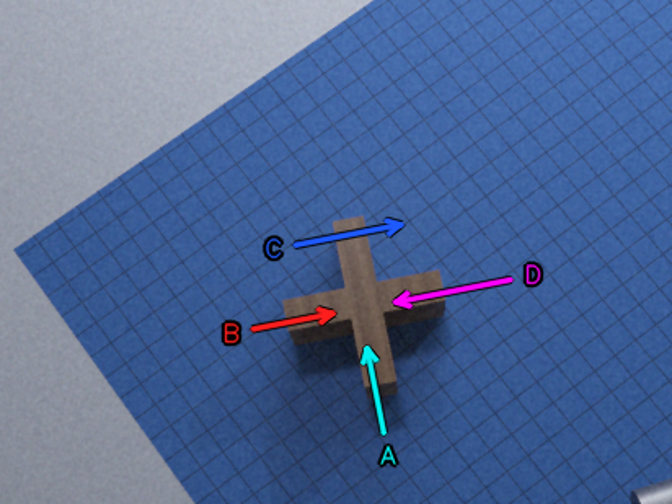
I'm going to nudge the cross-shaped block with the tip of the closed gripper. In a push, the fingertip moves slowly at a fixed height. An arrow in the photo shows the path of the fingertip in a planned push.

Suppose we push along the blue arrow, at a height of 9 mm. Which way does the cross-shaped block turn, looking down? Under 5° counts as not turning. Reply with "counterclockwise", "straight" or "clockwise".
clockwise
